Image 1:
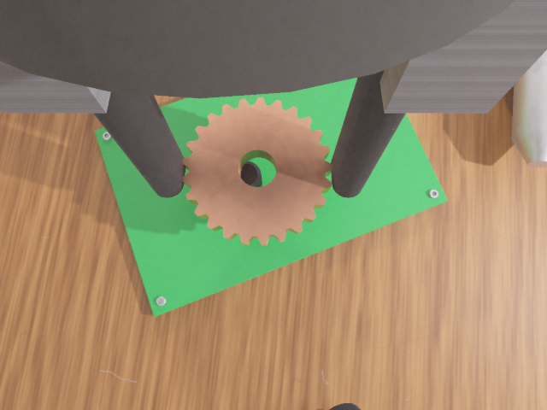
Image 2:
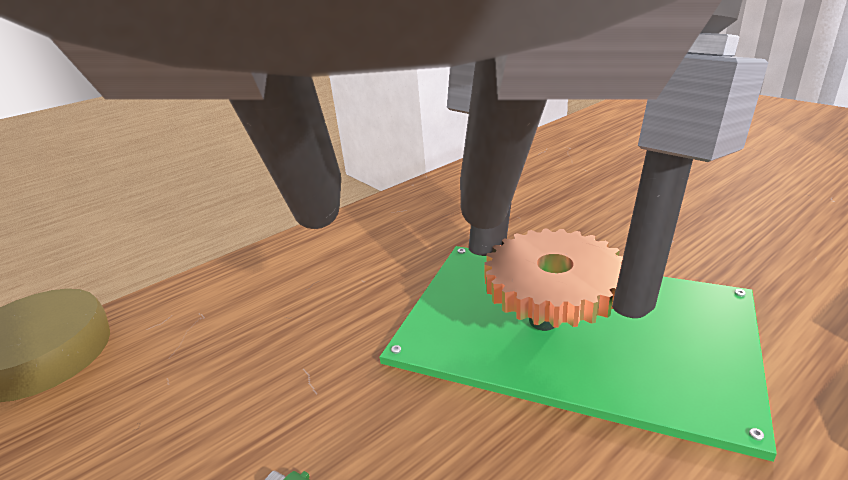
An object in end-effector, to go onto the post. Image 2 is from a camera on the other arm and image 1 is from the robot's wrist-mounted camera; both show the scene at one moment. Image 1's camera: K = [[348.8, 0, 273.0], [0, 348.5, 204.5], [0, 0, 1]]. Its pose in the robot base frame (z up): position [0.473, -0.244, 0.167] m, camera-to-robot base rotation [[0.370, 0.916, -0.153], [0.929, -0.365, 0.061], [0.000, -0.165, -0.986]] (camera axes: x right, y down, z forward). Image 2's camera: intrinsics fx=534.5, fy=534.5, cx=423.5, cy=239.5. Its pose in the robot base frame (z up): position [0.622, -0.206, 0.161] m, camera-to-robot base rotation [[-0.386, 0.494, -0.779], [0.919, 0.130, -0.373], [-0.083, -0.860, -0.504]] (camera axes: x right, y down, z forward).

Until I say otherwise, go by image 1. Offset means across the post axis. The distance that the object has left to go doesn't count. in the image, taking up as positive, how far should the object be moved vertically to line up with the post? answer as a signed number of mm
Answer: +2 mm
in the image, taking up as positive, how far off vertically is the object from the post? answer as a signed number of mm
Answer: -2 mm
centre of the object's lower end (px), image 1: (258, 174)
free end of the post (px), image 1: (246, 174)
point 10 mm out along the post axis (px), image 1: (244, 168)
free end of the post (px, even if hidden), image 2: (544, 290)
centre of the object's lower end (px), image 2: (554, 282)
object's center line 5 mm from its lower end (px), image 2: (554, 272)
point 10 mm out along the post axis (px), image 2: (545, 271)
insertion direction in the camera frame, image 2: [0.08, 0.86, 0.50]
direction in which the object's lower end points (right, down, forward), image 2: [0.08, 0.86, 0.50]
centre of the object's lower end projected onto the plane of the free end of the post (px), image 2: (553, 298)
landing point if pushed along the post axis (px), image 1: (259, 179)
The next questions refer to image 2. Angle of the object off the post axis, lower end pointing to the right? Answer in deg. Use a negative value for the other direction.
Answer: 0
